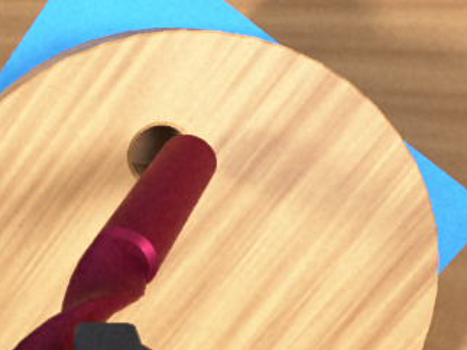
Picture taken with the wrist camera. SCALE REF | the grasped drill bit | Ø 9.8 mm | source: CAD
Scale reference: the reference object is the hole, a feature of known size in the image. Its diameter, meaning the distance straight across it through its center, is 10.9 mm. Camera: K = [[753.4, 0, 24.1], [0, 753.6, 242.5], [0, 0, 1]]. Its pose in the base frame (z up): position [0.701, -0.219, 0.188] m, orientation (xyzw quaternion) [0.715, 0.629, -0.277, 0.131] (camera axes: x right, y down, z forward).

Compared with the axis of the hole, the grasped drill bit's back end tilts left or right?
left
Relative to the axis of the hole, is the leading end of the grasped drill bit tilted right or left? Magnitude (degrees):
right, 25.9°
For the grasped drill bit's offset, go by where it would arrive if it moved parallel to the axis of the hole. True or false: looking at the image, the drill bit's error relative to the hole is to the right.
True
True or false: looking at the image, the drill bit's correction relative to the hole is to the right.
False
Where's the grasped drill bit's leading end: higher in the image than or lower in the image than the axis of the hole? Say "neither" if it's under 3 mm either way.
neither
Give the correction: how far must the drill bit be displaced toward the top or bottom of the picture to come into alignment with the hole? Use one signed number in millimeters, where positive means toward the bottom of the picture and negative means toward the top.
+1.2 mm
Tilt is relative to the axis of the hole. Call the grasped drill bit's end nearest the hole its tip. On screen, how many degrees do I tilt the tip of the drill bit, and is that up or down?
14.2°, down
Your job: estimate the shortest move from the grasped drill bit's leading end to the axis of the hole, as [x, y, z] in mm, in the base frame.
[0.8, -3.0, 1.3]
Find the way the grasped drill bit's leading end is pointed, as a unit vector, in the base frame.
[-0.63, 0.04, -0.78]
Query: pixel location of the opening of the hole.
[161, 155]
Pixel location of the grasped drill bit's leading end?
[189, 158]
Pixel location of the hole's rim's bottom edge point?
[159, 184]
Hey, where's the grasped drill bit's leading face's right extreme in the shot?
[212, 163]
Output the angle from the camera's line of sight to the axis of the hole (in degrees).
14.8°
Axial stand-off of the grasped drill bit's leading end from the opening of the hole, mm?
Hard to tell from nearly end-on: about 2 to 17 mm. A side view would help.
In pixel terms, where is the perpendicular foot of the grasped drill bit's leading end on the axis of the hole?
[170, 165]
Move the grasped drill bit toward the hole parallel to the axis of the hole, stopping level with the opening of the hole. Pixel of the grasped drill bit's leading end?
[178, 149]
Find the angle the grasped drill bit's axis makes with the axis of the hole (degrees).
30.1°
